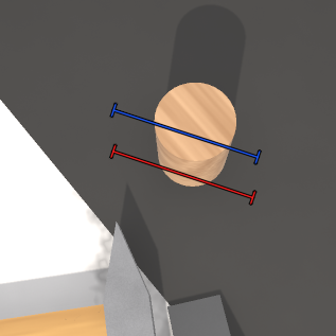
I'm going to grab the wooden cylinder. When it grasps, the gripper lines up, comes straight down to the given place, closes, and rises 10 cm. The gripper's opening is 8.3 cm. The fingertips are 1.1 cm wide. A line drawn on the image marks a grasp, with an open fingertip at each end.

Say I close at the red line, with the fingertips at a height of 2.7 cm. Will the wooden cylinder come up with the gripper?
No
